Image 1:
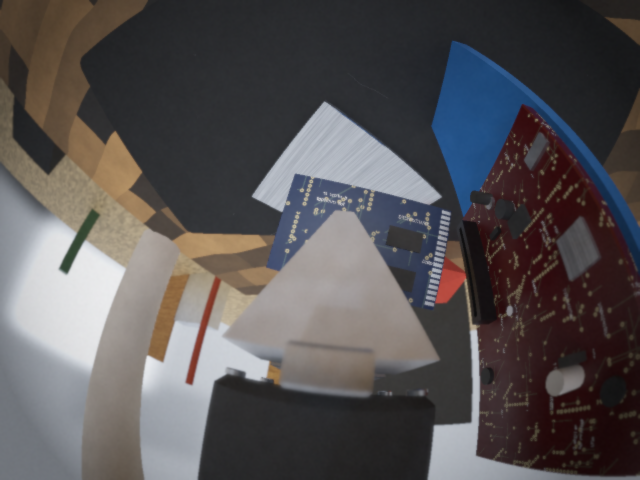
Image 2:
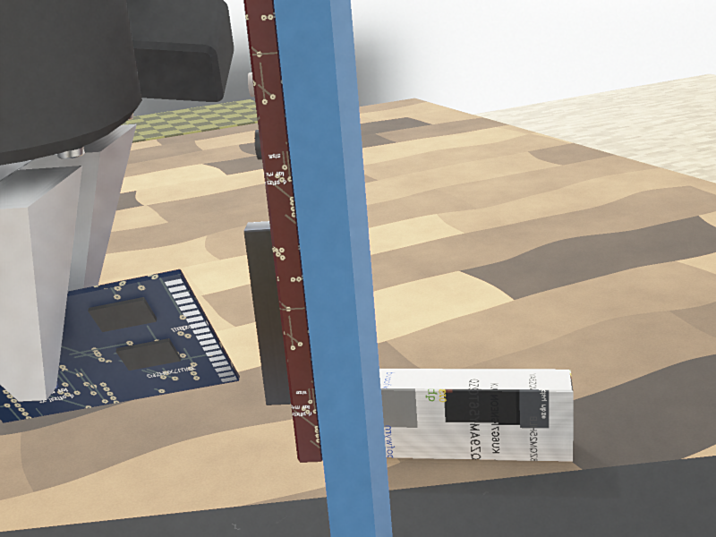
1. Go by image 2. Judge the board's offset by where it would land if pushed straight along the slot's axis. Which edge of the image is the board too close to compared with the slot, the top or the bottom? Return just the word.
bottom

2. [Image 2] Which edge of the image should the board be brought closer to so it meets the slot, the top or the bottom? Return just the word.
top

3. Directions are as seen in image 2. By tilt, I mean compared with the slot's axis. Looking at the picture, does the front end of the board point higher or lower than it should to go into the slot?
higher

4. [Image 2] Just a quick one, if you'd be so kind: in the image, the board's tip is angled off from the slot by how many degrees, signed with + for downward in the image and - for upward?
-7°

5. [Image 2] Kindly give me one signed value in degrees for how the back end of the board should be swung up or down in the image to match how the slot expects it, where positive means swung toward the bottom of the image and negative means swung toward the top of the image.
-7°

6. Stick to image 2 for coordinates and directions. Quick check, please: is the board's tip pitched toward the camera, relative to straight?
Yes

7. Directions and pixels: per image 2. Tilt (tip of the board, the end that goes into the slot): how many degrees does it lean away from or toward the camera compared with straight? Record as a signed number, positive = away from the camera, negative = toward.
-6°

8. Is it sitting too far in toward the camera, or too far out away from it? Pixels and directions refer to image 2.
Too far out away from it

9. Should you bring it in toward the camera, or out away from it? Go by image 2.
In toward the camera
